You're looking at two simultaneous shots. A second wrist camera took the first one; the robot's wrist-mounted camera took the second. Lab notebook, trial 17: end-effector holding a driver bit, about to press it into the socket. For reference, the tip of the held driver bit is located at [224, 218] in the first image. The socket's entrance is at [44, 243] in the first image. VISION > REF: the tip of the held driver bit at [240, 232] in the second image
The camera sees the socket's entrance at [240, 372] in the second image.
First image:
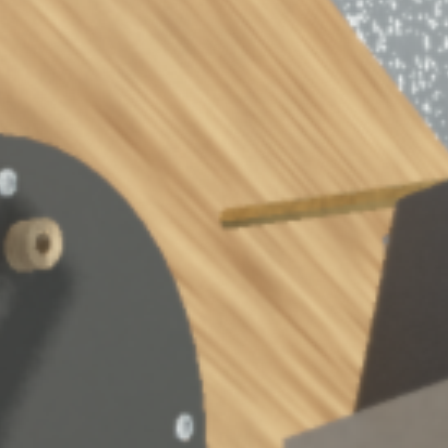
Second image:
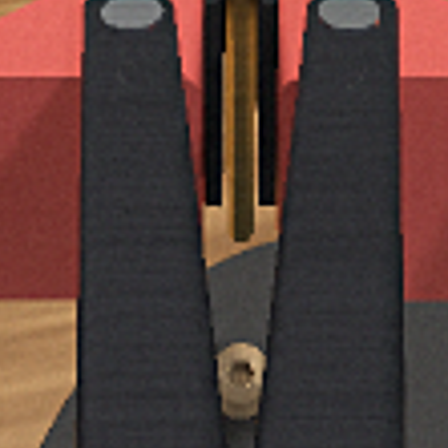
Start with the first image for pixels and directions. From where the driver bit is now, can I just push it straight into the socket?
Yes. It's lined up and straight, so push it straight in.

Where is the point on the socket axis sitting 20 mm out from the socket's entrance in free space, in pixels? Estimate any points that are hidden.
[145, 229]

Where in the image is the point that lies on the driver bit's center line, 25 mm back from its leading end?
[374, 198]

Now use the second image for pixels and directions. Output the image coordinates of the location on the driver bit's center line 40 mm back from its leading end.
[240, 21]

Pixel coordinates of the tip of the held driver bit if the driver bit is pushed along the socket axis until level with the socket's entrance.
[240, 372]

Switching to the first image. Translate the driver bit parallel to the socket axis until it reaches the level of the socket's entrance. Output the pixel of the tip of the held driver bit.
[44, 243]
